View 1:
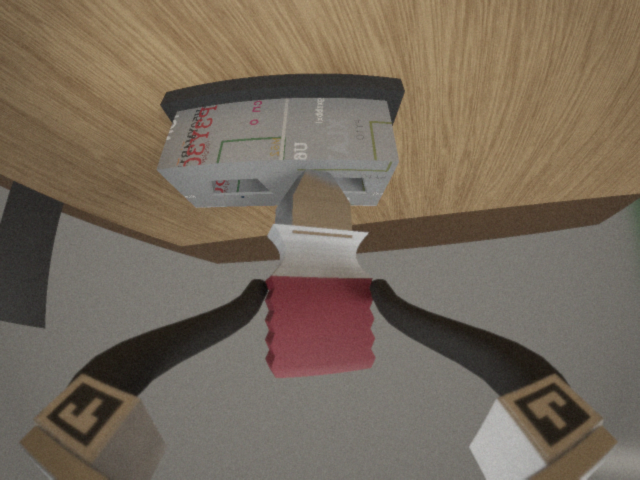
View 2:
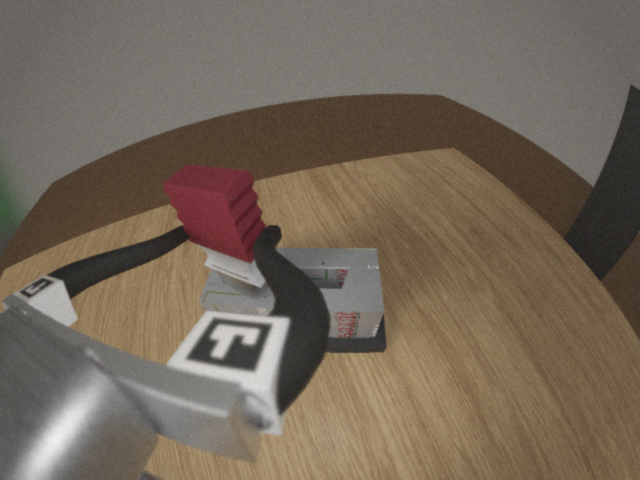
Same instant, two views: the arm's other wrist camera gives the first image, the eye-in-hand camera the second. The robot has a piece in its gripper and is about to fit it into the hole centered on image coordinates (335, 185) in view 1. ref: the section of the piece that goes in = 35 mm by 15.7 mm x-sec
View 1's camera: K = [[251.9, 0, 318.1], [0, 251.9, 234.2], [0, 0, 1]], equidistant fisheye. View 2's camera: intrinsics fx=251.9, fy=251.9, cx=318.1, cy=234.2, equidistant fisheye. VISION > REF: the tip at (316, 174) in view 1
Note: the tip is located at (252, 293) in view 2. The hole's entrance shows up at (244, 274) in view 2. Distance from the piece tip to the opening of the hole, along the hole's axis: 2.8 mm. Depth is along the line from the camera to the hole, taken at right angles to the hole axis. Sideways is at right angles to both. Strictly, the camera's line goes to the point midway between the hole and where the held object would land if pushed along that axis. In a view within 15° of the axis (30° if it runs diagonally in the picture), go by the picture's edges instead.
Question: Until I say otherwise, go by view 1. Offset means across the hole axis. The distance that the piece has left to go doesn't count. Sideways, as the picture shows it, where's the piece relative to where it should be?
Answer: Too far left
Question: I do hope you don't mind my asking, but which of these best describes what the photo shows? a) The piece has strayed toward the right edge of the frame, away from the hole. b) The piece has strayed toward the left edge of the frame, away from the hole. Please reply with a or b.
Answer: b
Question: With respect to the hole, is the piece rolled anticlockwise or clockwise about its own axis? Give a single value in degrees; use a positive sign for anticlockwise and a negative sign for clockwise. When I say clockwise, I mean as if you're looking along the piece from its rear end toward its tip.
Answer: -19
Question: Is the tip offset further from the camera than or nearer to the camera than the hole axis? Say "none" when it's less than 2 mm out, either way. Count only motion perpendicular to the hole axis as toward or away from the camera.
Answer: nearer
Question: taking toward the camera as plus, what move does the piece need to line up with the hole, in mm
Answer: -17.5 mm
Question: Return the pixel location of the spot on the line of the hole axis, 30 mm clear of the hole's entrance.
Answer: (337, 238)
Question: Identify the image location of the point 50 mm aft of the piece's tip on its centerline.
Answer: (318, 279)
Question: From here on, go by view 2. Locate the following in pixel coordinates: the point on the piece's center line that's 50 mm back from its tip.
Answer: (227, 240)
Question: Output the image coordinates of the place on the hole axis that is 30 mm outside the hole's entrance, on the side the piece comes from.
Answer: (232, 245)
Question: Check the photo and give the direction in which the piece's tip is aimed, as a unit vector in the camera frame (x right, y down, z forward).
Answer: [0.06, 0.71, 0.70]
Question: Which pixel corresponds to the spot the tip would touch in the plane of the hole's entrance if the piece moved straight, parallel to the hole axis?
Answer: (253, 295)
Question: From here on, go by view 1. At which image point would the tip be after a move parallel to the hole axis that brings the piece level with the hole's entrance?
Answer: (316, 169)
